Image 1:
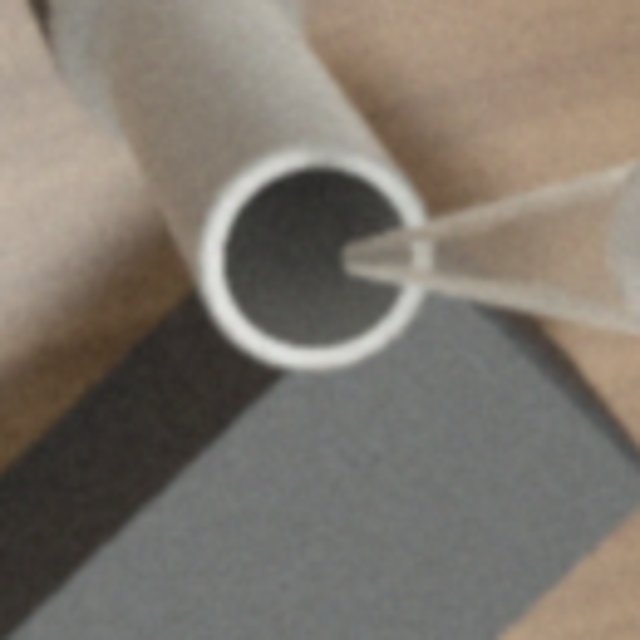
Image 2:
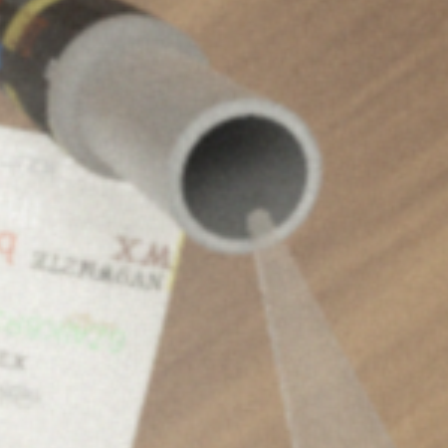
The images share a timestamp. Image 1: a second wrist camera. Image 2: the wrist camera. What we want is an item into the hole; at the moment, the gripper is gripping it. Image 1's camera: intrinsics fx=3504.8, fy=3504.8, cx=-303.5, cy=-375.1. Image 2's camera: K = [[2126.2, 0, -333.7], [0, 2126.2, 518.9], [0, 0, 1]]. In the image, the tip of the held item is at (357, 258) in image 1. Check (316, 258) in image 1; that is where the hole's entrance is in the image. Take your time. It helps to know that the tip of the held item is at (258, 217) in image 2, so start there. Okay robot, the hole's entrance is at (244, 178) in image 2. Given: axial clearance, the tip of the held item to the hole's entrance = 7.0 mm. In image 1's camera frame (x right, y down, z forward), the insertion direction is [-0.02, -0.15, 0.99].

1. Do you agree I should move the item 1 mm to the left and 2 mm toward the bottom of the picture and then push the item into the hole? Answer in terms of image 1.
Not yet. Tilt the item's back end 7.8° to the left and 19.1° toward the bottom of the picture, pivoting on its leading end. Then make that move, and slide it straight in.
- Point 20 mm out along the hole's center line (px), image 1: (385, 371)
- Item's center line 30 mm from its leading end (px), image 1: (549, 252)
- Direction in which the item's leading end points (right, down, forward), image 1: [-0.16, 0.19, 0.97]
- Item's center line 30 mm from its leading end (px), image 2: (327, 409)
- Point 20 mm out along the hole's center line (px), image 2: (300, 217)
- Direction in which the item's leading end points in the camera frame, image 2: [0.02, -0.64, 0.77]
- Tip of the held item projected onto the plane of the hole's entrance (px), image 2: (240, 204)
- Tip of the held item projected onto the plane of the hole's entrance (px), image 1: (334, 222)
